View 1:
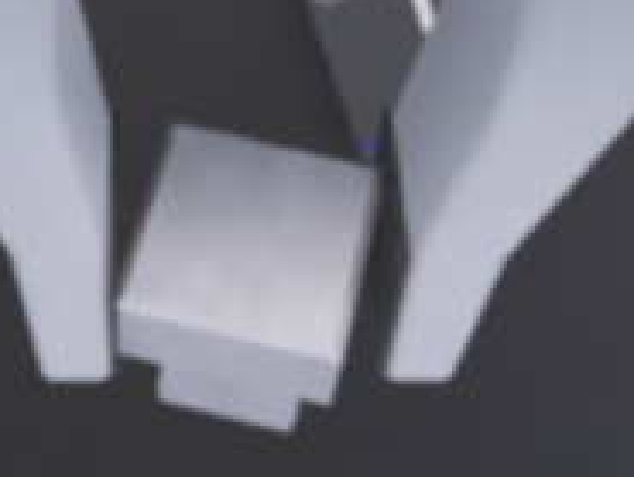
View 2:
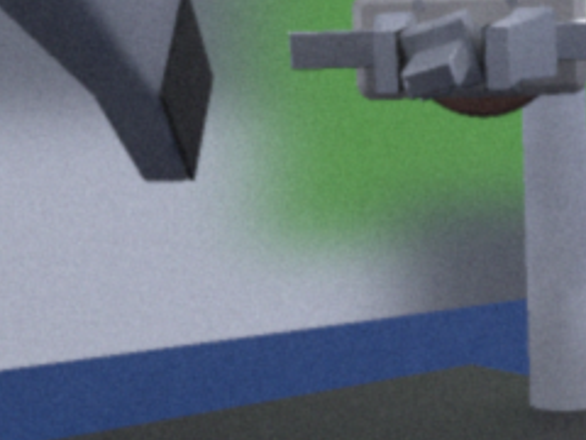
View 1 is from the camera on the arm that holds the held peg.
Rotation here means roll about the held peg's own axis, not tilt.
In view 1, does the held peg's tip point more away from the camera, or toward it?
Away

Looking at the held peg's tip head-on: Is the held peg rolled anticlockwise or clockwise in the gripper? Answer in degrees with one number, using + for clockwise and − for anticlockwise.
-15
